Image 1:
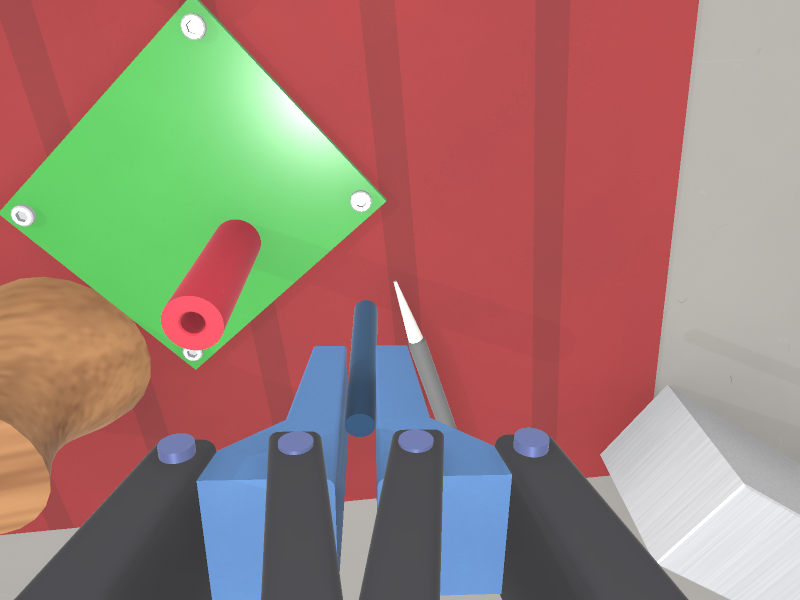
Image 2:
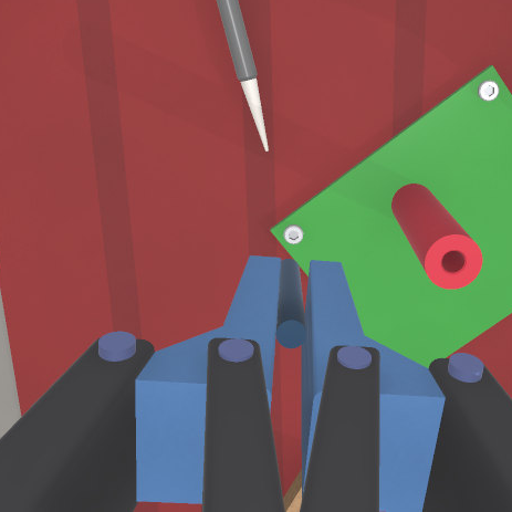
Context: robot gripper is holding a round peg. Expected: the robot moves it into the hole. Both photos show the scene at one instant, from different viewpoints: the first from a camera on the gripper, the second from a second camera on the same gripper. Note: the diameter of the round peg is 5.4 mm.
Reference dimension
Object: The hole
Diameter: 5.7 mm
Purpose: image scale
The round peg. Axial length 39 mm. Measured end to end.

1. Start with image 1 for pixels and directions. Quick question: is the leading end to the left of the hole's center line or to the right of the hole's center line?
right
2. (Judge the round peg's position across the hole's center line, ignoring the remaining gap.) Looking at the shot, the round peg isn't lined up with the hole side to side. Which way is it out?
Right
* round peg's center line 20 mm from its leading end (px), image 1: [363, 362]
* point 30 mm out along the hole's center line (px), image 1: [150, 399]
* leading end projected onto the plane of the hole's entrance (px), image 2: [288, 266]
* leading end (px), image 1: [365, 310]
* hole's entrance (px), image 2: [453, 262]
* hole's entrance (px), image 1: [192, 323]
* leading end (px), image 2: [288, 269]
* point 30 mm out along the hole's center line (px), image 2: [491, 316]
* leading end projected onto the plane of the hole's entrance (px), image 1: [366, 306]
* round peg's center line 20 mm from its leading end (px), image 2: [289, 298]
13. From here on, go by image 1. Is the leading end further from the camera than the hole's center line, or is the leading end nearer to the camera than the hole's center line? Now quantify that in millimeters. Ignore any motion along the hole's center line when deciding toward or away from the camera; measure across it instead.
16 mm nearer
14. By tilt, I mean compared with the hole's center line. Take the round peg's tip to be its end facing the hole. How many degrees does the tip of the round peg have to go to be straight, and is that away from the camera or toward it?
4°, away from the camera
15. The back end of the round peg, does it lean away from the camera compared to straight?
Yes
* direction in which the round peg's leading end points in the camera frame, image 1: [-0.02, -0.50, 0.86]
